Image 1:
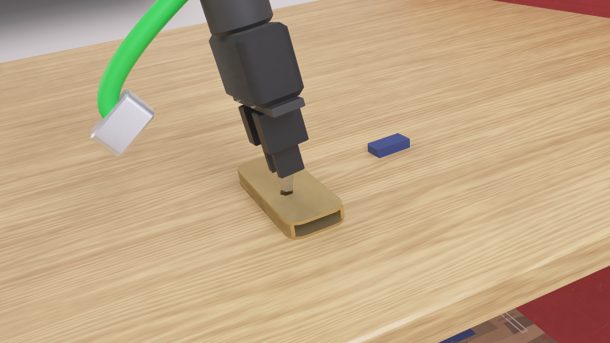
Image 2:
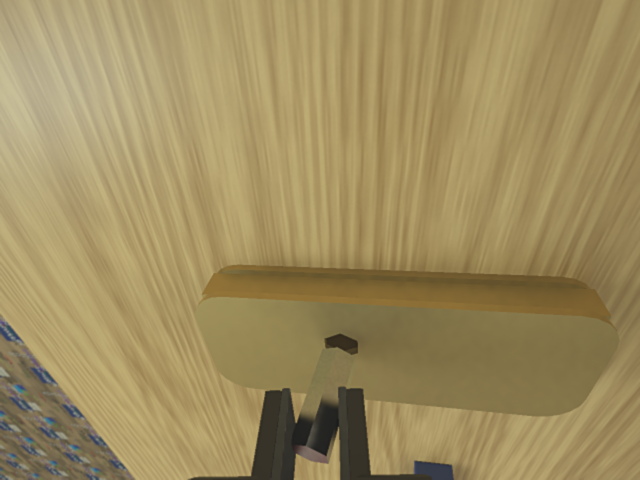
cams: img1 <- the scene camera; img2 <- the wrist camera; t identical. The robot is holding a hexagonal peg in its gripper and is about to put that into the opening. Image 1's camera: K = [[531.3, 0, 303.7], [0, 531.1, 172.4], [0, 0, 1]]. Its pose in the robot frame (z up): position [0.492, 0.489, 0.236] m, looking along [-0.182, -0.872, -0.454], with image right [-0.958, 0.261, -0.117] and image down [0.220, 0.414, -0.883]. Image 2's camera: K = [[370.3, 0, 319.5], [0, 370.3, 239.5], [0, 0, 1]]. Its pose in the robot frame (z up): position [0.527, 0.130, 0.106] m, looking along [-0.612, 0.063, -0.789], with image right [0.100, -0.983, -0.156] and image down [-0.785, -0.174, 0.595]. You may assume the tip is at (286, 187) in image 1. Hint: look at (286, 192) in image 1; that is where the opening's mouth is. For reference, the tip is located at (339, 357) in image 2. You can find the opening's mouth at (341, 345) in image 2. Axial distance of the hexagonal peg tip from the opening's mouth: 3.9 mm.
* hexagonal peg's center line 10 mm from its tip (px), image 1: (287, 177)
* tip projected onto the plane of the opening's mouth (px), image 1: (287, 191)

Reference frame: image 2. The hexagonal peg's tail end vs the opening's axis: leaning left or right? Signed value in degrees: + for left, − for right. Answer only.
8.9

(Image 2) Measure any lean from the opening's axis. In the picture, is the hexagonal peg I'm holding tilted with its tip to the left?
No
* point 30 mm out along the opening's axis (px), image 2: (327, 445)
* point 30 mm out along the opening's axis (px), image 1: (281, 158)
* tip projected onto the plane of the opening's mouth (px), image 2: (340, 347)
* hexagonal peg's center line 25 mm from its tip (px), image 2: (312, 443)

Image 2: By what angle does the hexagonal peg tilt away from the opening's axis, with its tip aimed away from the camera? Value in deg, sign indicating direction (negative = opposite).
-8.1

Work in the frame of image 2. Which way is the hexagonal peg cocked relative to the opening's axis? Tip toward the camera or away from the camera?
toward
